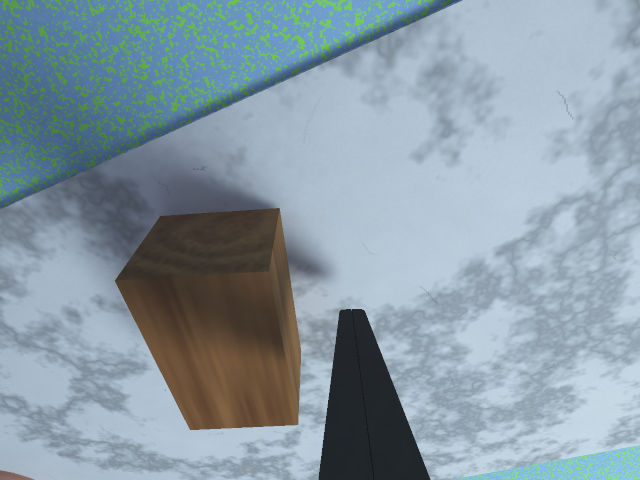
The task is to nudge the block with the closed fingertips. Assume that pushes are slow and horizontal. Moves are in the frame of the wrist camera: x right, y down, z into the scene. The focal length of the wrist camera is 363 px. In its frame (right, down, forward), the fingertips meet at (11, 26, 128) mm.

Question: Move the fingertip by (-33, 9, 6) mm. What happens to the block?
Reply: It slides, and turns clockwise by about 15° (seen from above).

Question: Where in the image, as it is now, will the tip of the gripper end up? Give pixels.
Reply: (260, 334)

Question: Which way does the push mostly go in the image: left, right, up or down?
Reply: left

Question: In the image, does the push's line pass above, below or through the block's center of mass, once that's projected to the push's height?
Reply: Below it
